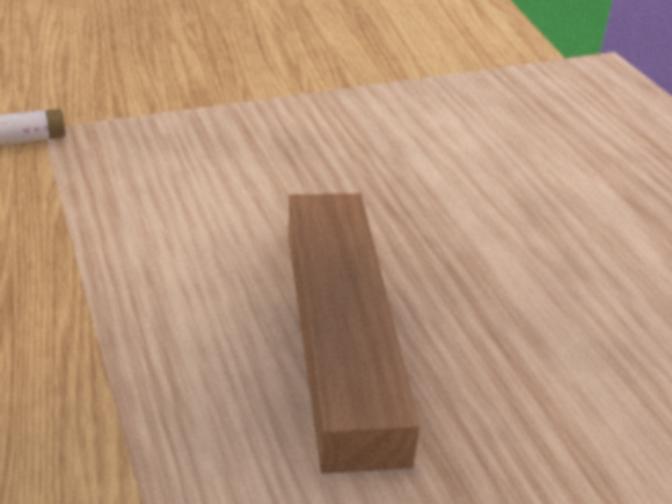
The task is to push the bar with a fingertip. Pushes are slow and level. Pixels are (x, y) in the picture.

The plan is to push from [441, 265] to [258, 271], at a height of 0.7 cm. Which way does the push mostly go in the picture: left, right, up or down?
left

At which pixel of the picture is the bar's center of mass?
[343, 315]

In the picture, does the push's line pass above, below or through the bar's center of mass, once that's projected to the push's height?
Above it

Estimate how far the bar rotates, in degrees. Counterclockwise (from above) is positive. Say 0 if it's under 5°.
42
